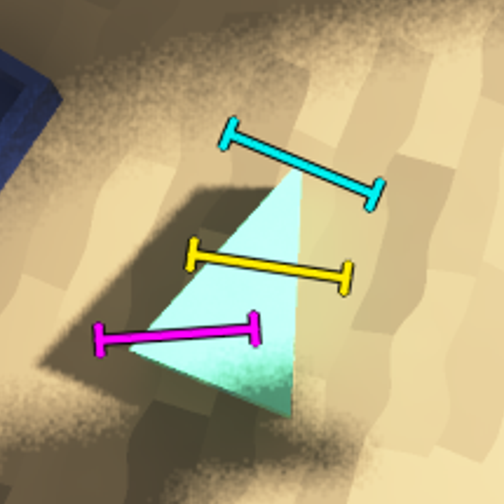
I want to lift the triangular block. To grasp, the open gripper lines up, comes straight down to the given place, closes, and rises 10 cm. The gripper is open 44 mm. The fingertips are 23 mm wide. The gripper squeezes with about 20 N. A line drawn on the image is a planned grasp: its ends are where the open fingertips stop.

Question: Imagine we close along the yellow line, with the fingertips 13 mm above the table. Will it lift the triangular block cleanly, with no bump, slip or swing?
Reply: Yes.
